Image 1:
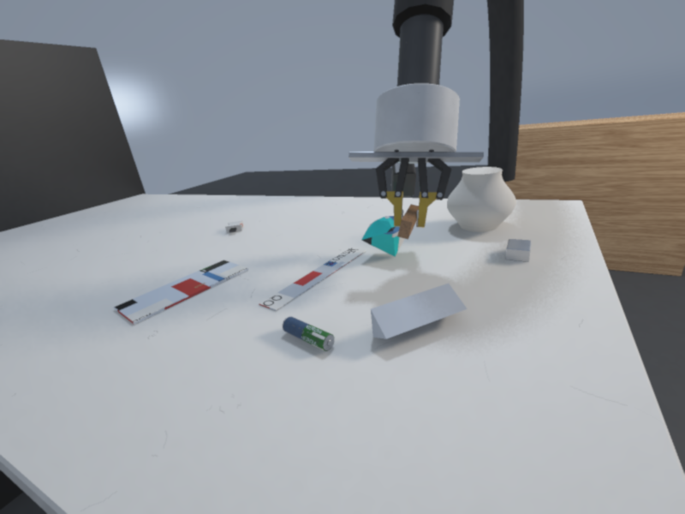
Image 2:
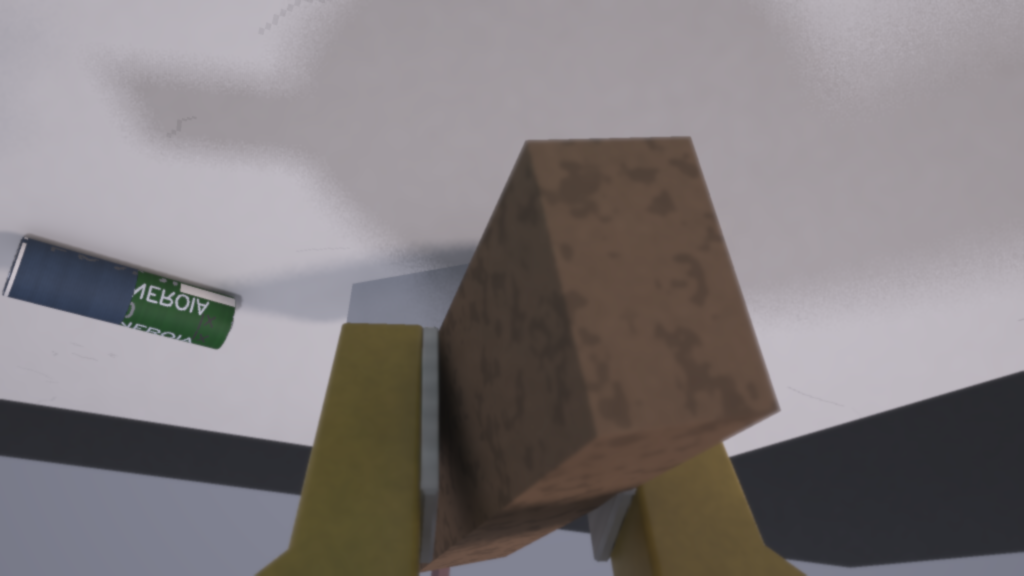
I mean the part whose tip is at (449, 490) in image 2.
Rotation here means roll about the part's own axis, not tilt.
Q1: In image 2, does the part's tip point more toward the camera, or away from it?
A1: away
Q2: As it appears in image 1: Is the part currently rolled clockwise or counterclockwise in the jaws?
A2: clockwise
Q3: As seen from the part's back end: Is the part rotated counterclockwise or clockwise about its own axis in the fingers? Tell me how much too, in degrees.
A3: counterclockwise, 10°
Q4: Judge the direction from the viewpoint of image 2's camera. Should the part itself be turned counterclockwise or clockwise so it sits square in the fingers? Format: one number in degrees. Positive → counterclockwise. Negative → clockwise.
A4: -10
